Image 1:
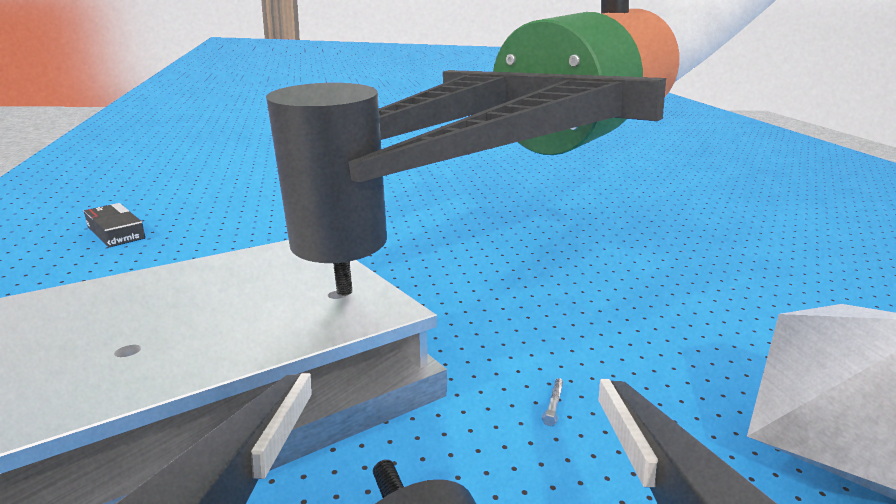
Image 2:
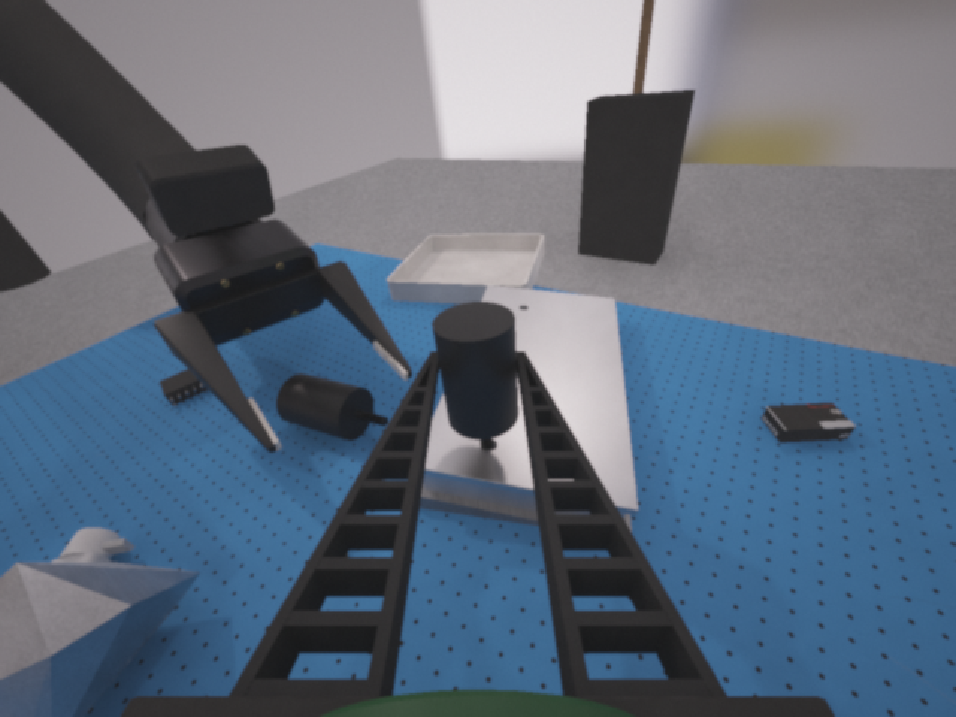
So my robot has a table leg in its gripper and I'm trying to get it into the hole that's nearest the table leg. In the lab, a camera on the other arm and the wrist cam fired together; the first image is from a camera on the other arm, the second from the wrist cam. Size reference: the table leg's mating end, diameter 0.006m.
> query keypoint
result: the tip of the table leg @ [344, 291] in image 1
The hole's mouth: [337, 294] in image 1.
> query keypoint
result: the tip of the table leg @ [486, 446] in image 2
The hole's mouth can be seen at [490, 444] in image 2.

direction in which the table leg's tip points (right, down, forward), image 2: [0.09, 0.83, 0.55]
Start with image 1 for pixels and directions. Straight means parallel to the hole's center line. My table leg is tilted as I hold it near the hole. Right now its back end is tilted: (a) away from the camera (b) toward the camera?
b
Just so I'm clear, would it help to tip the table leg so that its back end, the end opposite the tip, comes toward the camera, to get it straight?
No
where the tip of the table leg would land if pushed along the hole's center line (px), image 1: [344, 294]
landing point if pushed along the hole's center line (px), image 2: [486, 447]
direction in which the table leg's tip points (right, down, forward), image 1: [0.00, 0.88, 0.47]
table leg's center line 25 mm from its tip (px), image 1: [337, 230]
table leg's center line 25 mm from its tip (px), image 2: [482, 408]
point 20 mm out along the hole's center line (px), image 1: [333, 243]
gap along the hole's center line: 1.1 mm
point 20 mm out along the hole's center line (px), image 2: [491, 417]
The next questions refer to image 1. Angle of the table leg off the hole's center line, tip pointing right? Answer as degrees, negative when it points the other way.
1
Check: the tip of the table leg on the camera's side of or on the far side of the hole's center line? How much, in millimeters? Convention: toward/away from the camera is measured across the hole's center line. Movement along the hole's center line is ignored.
0.6 mm to the camera's side
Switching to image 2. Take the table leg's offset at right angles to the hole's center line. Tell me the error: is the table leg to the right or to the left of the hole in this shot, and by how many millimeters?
To the left, 1.9 millimeters
